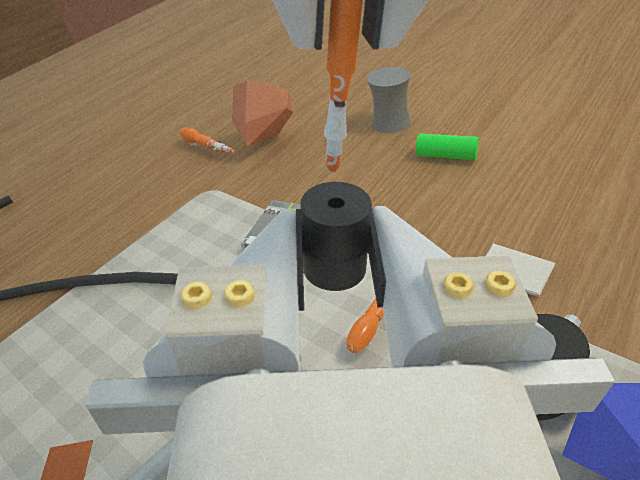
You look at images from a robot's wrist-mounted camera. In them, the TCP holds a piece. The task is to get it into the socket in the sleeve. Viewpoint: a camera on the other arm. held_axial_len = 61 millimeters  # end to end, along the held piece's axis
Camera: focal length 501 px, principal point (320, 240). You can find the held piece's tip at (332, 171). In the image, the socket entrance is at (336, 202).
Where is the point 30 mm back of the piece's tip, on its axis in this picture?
(342, 48)
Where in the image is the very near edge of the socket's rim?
(336, 208)
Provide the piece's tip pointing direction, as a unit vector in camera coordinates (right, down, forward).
[-0.06, 0.77, 0.64]
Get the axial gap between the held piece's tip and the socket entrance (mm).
5.7 mm
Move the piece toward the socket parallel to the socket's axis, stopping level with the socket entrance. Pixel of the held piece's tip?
(331, 190)
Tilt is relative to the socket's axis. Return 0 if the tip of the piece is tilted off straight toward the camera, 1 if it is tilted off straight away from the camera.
0
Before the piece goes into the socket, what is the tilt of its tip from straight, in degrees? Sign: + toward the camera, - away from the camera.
+3.0°
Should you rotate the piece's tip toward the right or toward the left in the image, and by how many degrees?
Toward the right, 3.4°
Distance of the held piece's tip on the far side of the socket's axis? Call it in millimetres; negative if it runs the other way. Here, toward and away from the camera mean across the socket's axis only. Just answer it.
5.1
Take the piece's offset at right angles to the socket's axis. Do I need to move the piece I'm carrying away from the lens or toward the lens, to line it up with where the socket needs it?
I need to move it toward the lens.
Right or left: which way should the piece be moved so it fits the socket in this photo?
right
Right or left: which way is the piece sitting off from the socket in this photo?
left
